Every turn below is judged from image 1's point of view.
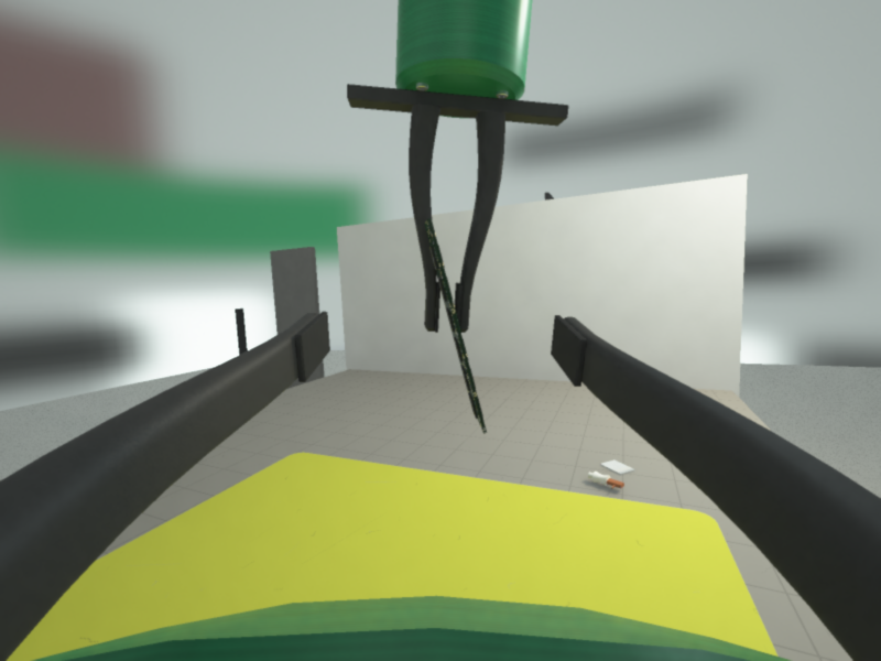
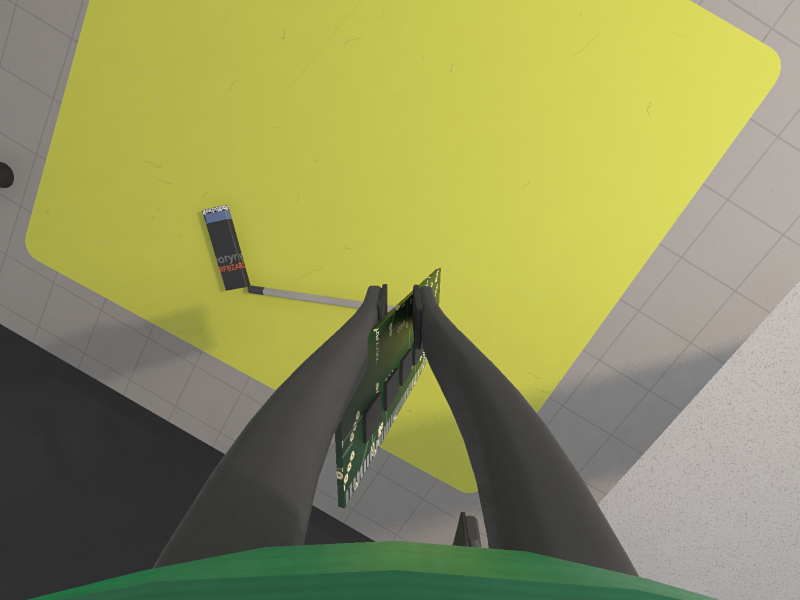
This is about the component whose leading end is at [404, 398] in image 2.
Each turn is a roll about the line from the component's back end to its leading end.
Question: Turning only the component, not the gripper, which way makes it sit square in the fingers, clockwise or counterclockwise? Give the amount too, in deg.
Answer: 18° clockwise
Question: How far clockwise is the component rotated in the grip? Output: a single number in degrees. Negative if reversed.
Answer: -18
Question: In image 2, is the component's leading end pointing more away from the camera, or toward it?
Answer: Away
